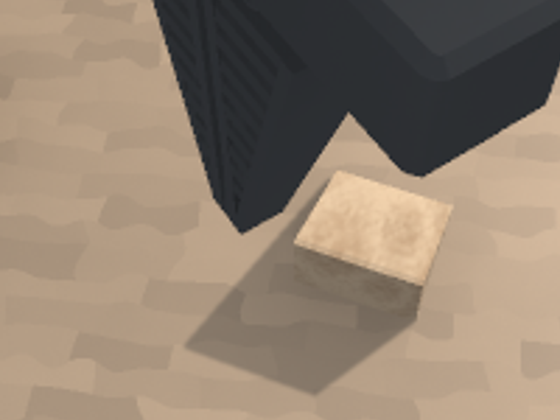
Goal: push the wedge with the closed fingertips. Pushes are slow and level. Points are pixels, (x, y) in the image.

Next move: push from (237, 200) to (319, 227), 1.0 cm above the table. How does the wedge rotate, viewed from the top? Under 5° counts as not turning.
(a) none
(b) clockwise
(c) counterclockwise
a
